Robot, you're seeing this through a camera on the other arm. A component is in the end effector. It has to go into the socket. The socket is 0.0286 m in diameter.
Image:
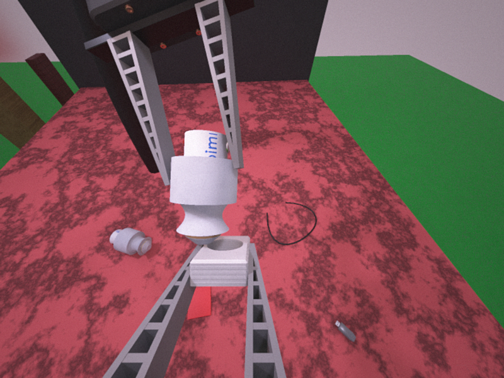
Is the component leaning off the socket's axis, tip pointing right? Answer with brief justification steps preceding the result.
Tip at (203, 242)
50 mm back along its center line: (205, 179)
If it were straight, that would be at (203, 179)
The difference has a component of 2.5 px right
At about 1.3 px/mm, that's 2.5 / 1.3 = 1.9 mm
Its tail end leans asin(1.9 / 50) = 2° that way, so its tip points left
So: no
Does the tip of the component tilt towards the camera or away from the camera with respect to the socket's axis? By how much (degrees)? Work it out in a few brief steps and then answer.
If it were straight, the component would be seen about 73° from end-on
It's seen about 72° from end-on
Its tail end leans 73 - 72 = 1° towards the camera, so its tip points away from the camera
So: 1° away
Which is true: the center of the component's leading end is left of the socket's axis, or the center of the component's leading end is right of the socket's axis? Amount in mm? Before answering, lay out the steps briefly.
Tip at (203, 242), socket at (225, 244)
Gap along the axis ≈ 1.6 mm
Pushed straight in, it lands at (203, 244)
Its miss has a component of 22.2 px left
Scale that way ≈ 1.28 px/mm
Offset = 22.2 / 1.28 = 17.3 mm
So: 17.3 mm left
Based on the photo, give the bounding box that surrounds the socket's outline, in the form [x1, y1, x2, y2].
[207, 238, 243, 250]
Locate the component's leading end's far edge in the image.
(203, 239)
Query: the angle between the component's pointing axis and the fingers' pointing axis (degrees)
16
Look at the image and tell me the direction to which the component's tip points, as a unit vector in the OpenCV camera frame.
[-0.04, 1.00, 0.01]
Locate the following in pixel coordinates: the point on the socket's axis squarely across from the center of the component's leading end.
(225, 242)
